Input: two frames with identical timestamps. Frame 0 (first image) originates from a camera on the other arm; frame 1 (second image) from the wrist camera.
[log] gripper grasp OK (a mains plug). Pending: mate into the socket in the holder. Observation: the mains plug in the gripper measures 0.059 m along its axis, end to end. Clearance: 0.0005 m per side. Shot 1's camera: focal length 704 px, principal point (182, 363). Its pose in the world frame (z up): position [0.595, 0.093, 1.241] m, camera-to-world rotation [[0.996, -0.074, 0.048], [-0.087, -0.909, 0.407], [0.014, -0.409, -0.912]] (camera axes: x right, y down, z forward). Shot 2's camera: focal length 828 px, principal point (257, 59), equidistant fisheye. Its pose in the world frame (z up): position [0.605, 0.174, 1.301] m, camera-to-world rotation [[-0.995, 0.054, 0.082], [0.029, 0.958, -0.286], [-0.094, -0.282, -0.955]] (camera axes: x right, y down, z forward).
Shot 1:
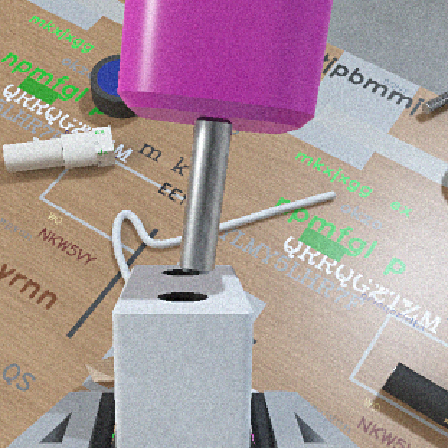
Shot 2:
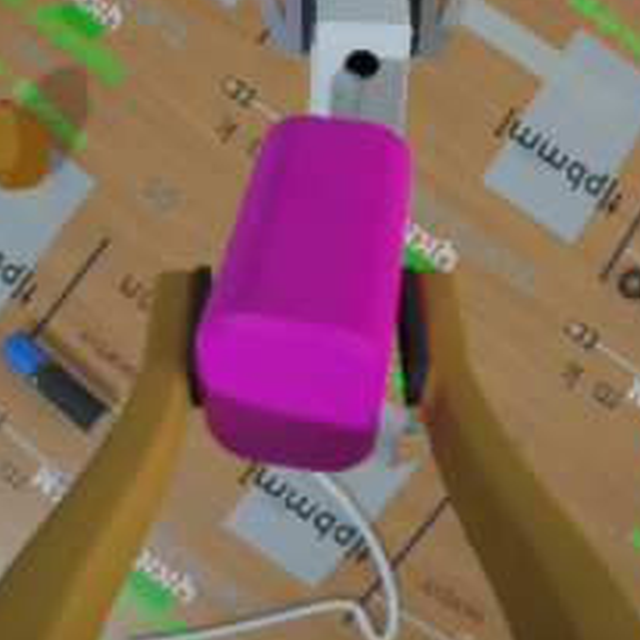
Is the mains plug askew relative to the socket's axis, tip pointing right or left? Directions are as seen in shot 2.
right
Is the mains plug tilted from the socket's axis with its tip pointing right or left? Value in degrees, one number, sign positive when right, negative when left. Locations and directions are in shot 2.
6.7
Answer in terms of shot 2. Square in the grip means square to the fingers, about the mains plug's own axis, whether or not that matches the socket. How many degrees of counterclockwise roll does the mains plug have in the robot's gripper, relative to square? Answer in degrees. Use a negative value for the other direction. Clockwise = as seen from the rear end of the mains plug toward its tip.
0.0
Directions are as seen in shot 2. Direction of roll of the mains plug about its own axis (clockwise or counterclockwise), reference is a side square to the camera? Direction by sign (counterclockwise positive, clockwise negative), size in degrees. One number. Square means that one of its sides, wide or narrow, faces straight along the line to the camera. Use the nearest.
6.3
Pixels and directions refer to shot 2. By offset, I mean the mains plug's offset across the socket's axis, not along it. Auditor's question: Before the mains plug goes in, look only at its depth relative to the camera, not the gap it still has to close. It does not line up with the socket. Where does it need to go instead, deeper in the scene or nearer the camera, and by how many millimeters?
Nearer the camera, 1.7 mm
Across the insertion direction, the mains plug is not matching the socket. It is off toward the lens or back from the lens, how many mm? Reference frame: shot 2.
Back from the lens, 1.7 mm.
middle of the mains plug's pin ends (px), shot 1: (195, 260)
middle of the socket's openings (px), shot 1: (182, 283)
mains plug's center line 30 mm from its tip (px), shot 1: (224, 21)
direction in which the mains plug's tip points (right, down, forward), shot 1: [-0.12, 0.95, 0.28]
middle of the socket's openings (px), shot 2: (359, 109)
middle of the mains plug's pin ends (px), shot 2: (349, 127)
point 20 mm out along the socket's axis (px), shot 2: (359, 185)
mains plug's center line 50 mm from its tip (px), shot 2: (299, 356)
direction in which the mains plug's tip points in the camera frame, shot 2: [0.21, -0.54, 0.82]
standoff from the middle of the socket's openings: 2.8 mm
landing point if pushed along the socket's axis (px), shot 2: (349, 117)
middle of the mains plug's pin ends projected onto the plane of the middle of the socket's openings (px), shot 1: (194, 281)
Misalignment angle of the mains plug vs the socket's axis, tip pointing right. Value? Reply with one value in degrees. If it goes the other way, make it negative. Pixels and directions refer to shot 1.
-6.7
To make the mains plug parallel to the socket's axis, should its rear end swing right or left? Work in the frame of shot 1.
left
